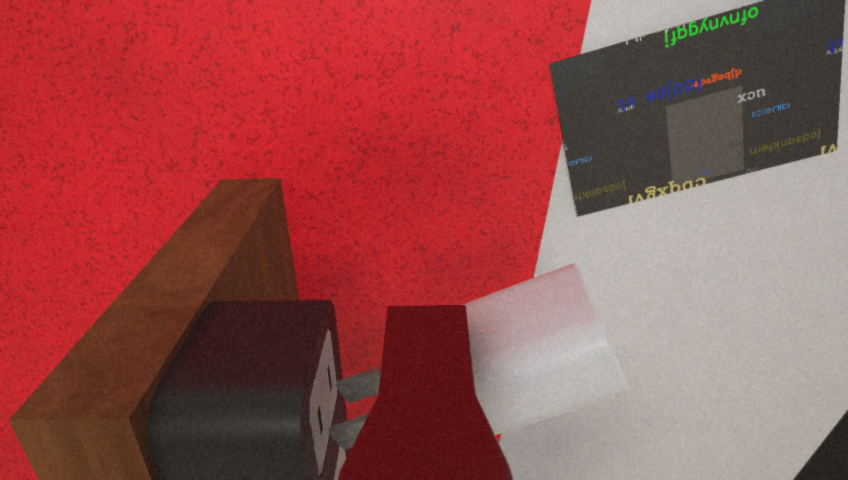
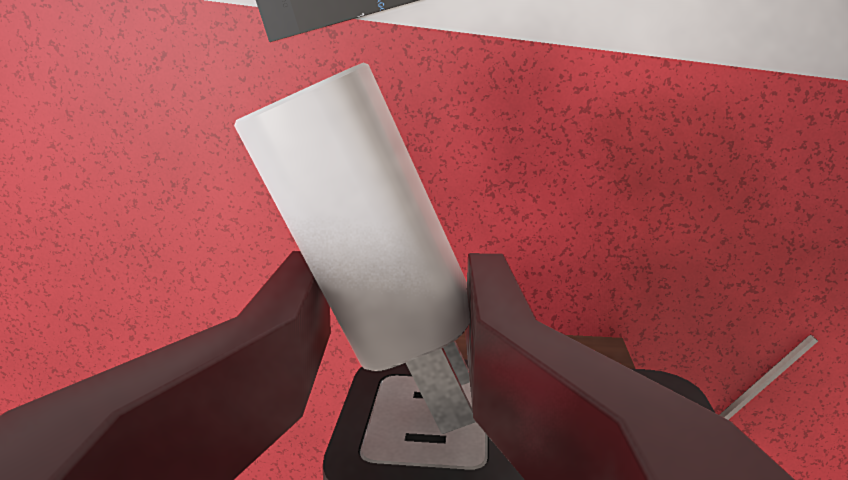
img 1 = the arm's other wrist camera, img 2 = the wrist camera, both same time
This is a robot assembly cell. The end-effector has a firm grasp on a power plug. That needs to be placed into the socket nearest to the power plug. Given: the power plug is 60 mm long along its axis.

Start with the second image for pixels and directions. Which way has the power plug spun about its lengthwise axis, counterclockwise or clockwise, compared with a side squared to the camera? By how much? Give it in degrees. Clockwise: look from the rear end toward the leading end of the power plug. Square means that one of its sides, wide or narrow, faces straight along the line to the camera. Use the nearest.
Clockwise, 13 degrees
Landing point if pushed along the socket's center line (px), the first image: (327, 415)
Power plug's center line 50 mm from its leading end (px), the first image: (553, 340)
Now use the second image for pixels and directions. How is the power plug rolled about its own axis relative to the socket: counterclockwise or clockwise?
Counterclockwise
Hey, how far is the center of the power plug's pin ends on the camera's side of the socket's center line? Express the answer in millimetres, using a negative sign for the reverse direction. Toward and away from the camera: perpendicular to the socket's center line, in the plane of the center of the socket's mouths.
0.0
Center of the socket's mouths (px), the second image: (428, 416)
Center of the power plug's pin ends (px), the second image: (458, 405)
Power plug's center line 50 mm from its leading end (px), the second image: (333, 149)
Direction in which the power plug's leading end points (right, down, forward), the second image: [0.40, 0.88, 0.27]
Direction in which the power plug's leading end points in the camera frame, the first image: [-0.90, 0.37, 0.22]
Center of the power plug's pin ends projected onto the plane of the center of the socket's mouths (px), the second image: (458, 416)
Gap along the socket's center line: 2.4 mm
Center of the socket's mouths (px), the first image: (325, 398)
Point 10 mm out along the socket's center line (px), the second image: (429, 366)
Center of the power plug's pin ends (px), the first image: (338, 415)
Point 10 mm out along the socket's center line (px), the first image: (371, 397)
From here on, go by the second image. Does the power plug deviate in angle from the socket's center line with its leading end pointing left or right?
Right
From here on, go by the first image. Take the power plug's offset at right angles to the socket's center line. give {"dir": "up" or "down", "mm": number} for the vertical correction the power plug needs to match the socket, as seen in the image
{"dir": "up", "mm": 3.5}
